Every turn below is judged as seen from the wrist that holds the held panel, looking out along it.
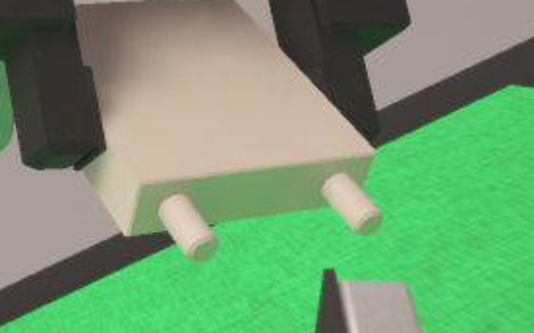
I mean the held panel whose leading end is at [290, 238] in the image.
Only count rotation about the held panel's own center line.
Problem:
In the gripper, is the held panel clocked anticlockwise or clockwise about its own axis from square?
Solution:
clockwise
